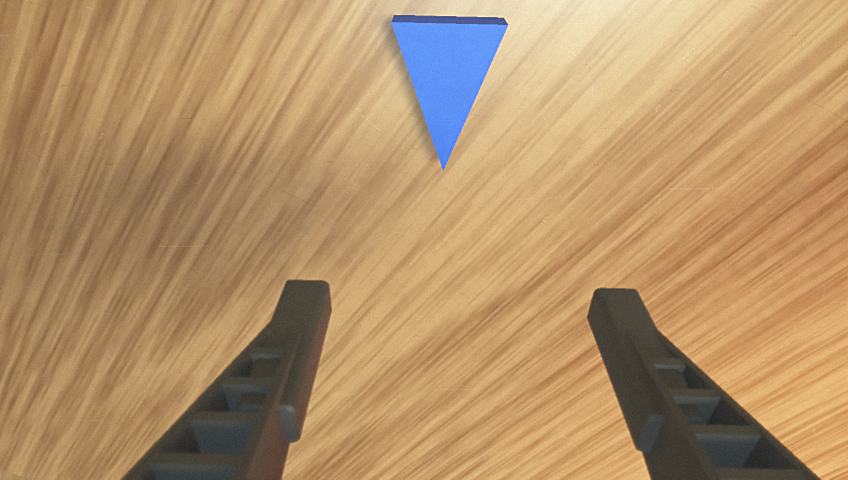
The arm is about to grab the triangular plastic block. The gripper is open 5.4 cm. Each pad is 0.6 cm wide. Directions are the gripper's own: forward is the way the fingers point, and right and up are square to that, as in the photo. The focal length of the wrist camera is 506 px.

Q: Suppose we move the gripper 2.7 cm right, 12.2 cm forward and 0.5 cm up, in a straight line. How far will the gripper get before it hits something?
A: All the way

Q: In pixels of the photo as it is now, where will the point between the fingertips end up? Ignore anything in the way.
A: (515, 95)

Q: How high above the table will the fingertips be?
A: 3.0 cm
